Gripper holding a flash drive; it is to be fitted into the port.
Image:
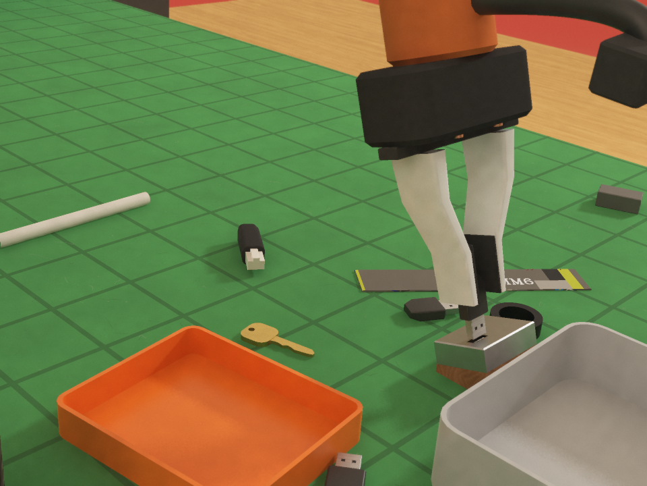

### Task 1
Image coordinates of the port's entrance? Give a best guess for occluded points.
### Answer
(477, 338)
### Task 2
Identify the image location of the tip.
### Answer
(476, 335)
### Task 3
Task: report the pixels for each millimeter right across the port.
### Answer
1.8
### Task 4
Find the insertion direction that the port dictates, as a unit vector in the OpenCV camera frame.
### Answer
[0.16, 0.96, 0.21]
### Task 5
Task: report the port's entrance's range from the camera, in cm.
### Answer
51.5 cm
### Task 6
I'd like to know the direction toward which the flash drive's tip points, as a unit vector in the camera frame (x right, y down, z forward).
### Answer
[0.16, 0.96, 0.22]
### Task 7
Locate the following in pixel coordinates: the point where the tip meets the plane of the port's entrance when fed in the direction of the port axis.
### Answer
(477, 338)
